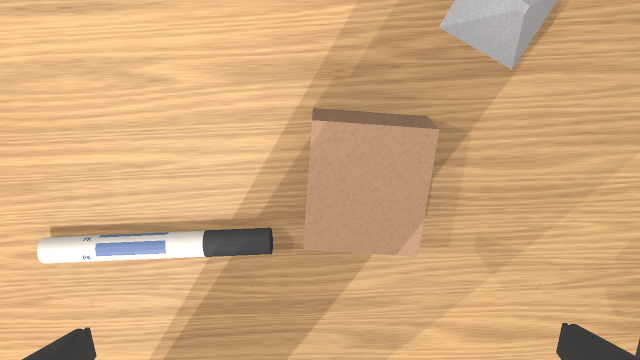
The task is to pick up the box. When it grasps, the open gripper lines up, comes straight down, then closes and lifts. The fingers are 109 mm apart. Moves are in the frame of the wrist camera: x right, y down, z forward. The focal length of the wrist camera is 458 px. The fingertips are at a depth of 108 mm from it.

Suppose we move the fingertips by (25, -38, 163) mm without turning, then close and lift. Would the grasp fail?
No.

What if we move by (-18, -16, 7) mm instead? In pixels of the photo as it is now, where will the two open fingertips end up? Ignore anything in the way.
(34, 268) and (471, 263)

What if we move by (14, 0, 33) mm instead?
(192, 303) and (547, 300)

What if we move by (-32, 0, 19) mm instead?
(14, 316) and (406, 313)
